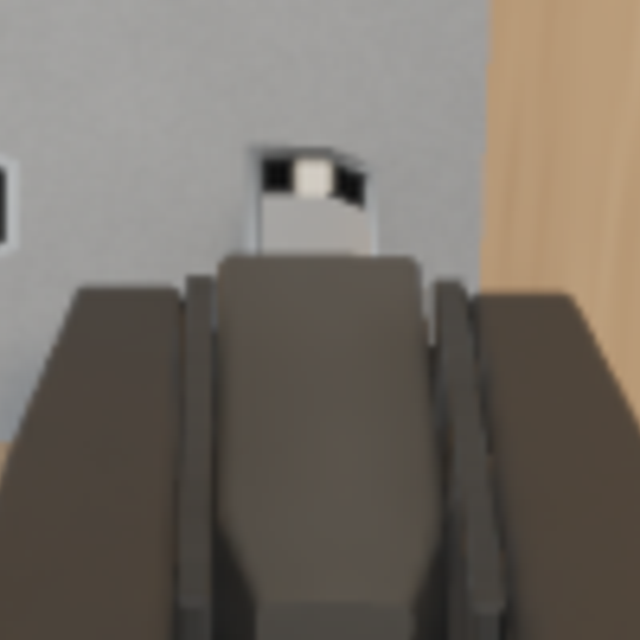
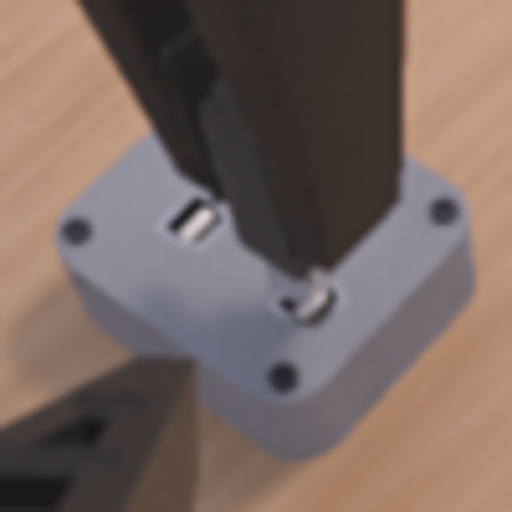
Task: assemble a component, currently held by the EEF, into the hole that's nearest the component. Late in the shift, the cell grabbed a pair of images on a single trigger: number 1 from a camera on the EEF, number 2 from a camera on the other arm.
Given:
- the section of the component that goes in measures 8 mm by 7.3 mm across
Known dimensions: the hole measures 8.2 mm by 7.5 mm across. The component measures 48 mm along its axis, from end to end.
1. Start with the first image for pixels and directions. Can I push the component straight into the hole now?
Yes. It's lined up and straight, so slide it straight in.
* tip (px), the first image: (314, 245)
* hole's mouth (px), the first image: (312, 210)
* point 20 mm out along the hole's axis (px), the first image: (319, 351)
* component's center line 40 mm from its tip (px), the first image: (329, 576)
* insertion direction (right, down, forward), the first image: [0.04, -0.29, 0.96]
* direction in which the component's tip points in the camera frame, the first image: [0.04, -0.29, 0.96]
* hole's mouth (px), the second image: (310, 299)
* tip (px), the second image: (305, 282)
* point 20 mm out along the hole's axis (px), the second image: (291, 227)
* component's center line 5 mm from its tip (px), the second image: (300, 264)
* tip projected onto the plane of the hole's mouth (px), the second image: (310, 300)
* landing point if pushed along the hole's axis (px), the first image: (312, 211)

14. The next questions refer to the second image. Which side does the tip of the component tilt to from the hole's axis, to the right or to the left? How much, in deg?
0°
